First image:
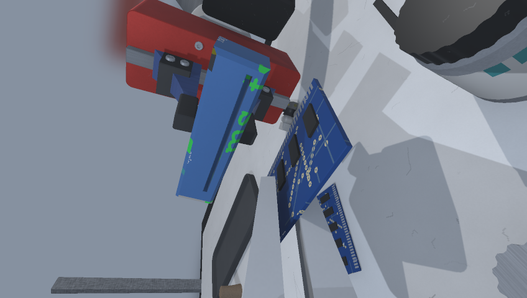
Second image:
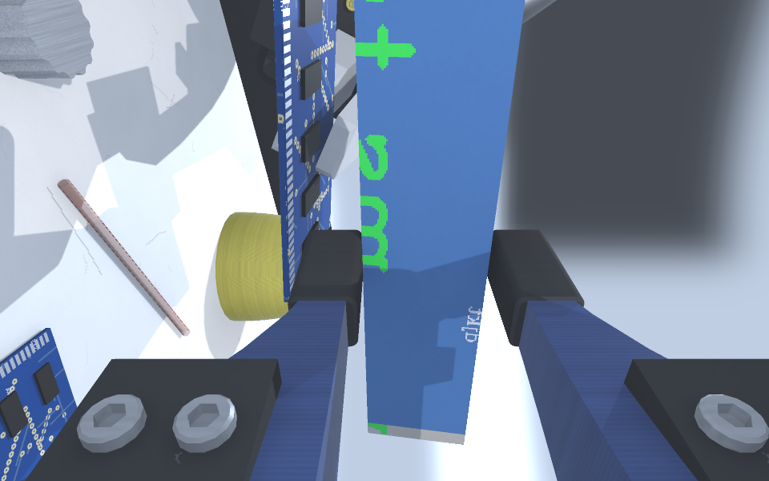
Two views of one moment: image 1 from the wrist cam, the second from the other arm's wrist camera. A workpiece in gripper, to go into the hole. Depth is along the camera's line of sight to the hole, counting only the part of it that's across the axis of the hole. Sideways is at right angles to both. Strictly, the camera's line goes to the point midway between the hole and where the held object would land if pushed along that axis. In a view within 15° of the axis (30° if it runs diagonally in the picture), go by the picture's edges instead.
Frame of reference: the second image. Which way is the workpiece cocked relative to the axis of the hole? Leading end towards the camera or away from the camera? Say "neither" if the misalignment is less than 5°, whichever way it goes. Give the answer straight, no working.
neither
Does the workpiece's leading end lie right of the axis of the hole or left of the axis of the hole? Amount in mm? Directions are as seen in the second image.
Left, 28 mm
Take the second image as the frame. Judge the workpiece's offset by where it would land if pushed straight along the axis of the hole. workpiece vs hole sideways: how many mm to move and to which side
28 mm, right
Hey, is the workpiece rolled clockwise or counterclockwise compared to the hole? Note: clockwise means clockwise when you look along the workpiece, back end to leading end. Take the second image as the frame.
Counterclockwise
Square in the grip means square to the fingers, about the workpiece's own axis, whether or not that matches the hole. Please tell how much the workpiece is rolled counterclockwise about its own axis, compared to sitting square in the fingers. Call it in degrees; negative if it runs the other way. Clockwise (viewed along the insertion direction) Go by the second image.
-20.6
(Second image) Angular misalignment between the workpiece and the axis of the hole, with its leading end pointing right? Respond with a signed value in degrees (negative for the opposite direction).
0.0
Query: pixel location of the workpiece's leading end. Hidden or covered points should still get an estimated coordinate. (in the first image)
(281, 149)
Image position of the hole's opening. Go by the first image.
(222, 146)
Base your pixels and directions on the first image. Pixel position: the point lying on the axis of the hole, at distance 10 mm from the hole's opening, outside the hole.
(219, 160)
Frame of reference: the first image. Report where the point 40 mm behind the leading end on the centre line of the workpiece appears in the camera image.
(290, 226)
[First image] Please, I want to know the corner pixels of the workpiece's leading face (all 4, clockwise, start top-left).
(311, 81), (315, 82), (261, 194), (258, 193)
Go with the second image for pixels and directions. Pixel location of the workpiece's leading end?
(282, 163)
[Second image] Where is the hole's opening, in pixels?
(408, 216)
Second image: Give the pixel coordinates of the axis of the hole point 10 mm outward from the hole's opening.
(413, 195)
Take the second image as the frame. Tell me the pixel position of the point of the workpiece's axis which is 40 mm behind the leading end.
(330, 112)
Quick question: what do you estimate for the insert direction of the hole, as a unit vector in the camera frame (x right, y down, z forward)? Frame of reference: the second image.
[-0.14, 0.50, -0.85]
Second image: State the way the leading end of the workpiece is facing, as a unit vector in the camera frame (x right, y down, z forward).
[-0.14, 0.50, -0.85]
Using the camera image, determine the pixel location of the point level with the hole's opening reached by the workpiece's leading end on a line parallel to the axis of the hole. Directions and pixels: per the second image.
(280, 165)
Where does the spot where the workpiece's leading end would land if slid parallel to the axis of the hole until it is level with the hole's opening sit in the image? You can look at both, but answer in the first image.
(281, 148)
